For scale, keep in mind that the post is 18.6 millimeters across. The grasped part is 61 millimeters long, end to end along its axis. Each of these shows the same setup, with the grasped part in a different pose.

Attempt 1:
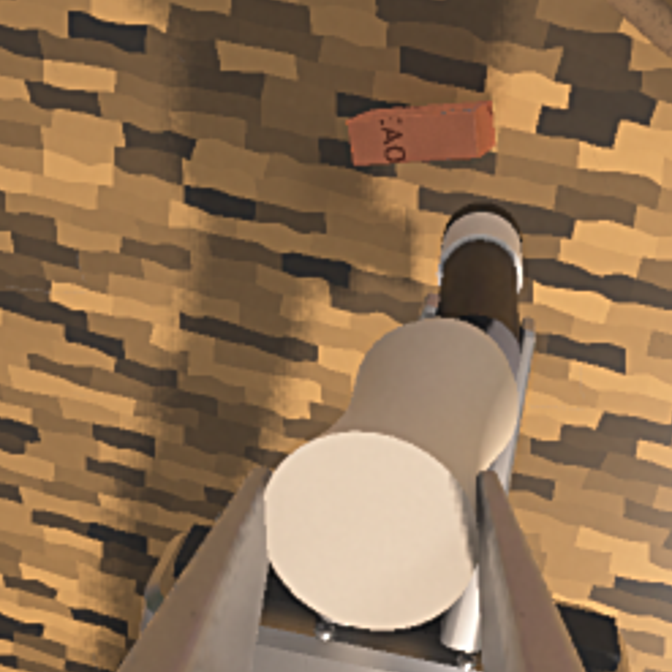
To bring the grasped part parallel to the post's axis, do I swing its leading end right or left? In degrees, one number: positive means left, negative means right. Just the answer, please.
7

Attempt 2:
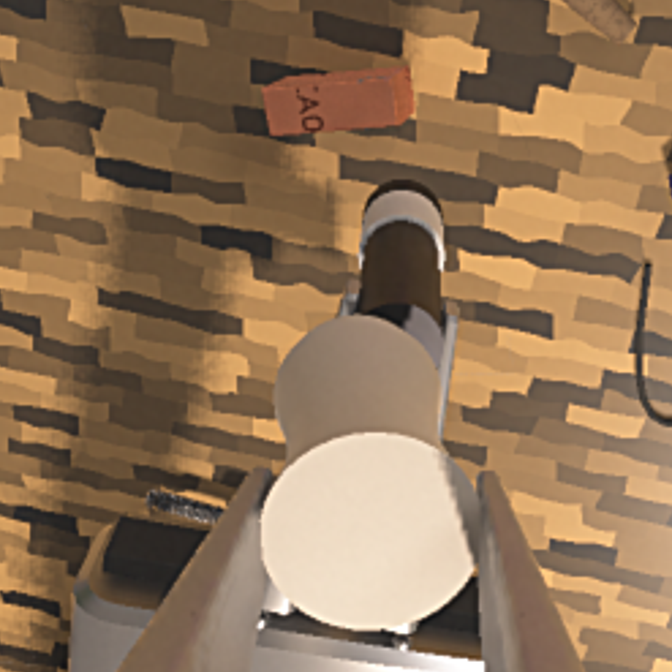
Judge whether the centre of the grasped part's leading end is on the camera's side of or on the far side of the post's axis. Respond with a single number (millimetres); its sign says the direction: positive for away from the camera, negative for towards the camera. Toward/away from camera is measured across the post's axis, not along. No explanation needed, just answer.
1.7
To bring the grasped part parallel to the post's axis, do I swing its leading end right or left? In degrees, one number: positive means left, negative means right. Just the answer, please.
-5

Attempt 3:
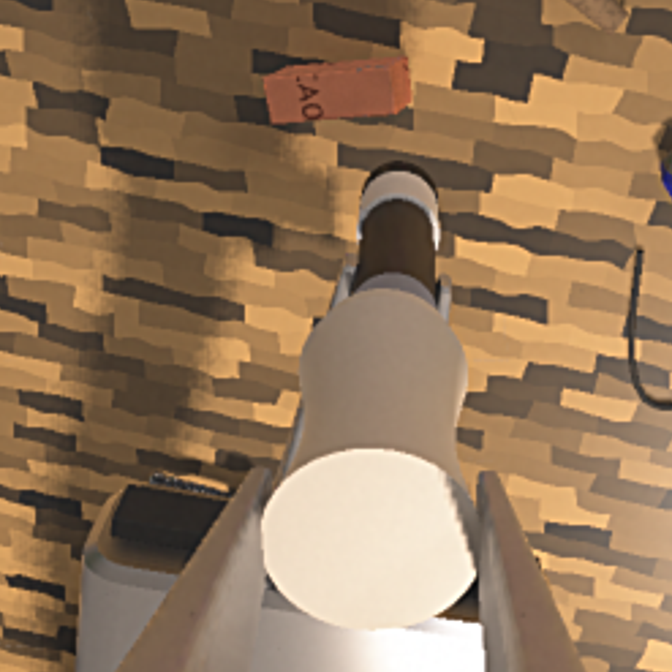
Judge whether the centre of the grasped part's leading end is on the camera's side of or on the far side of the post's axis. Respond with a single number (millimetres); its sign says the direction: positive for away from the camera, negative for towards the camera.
-2.9
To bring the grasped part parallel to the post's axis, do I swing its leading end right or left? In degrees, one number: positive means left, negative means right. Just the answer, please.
0

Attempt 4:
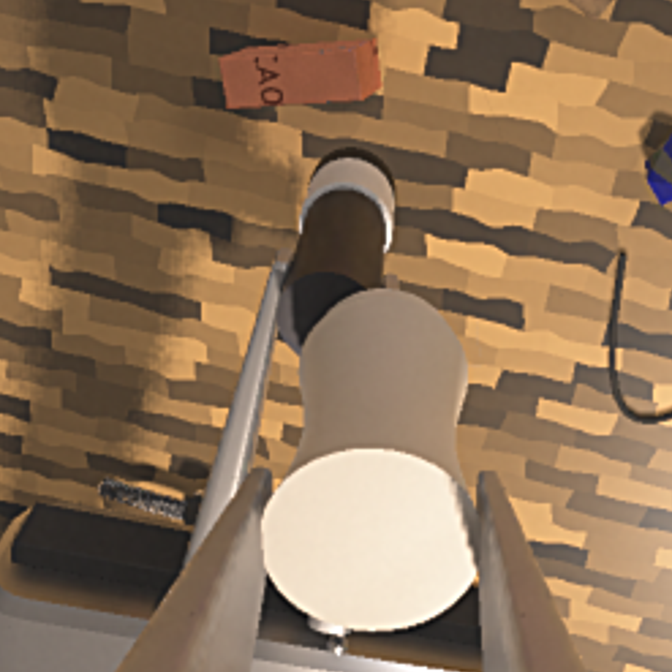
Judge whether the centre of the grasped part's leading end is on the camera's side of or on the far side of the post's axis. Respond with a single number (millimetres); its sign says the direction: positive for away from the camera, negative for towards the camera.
5.3
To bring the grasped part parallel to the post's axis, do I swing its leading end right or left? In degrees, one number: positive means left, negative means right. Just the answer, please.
0

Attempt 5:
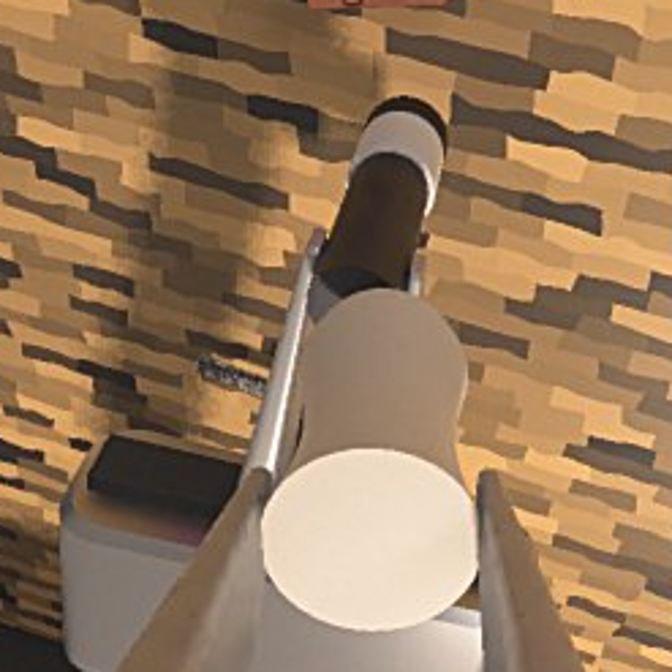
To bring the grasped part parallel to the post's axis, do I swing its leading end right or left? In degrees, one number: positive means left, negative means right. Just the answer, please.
-4

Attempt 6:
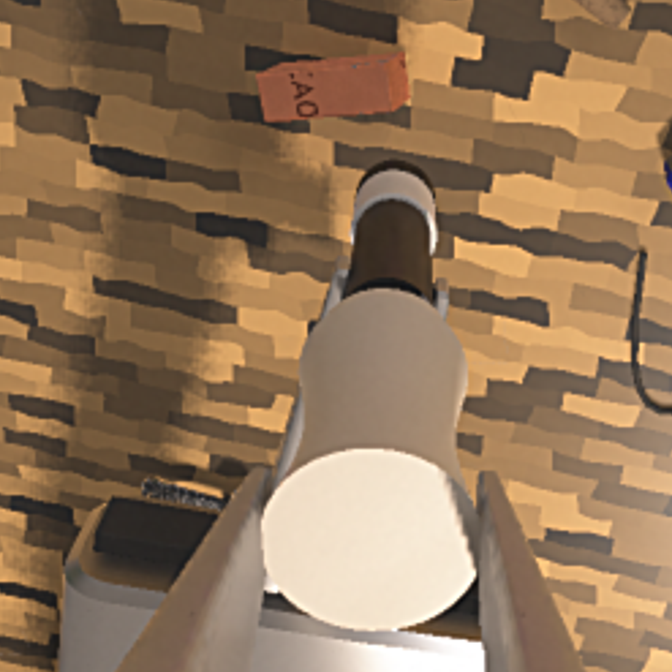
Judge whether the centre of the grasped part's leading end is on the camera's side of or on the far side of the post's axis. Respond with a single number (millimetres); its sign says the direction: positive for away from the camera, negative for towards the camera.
0.0
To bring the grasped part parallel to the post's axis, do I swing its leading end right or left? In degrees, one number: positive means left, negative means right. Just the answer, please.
0

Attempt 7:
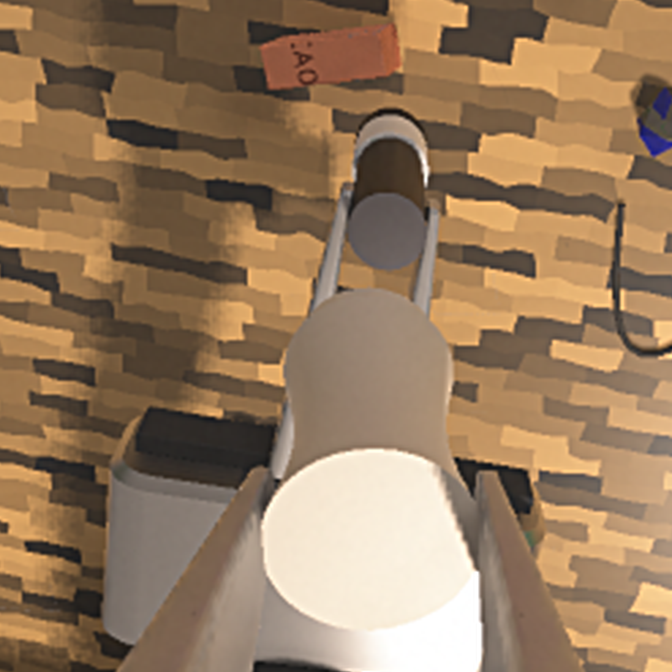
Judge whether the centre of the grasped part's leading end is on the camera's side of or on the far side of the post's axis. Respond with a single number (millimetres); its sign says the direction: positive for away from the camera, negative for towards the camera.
4.1
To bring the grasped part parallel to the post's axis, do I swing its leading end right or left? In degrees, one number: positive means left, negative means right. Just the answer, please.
-2

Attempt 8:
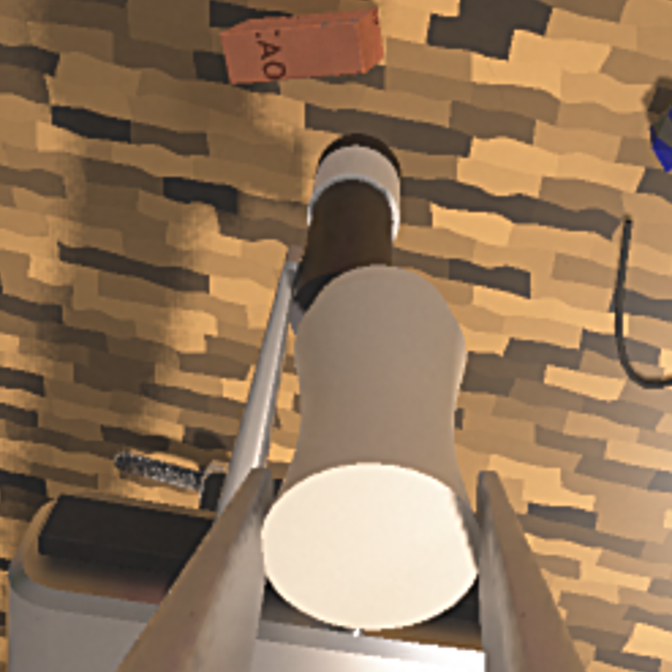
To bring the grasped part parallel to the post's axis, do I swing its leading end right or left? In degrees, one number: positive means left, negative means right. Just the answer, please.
-1
